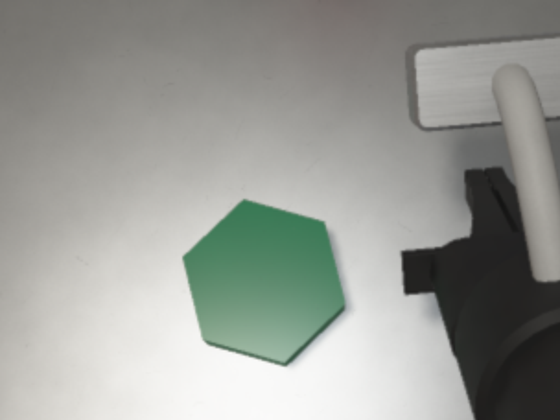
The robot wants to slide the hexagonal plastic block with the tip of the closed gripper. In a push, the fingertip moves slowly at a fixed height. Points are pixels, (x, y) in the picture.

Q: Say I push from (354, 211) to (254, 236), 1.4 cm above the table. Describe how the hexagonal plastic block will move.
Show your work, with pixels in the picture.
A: In the picture, it goes mostly left.
The center of mass is at (265, 284).
The push's line passes above the center of mass.
Pushing left, above the center of mass, turns it counterclockwise.
Answer: It slides, and turns counterclockwise by about 15° (seen from above).
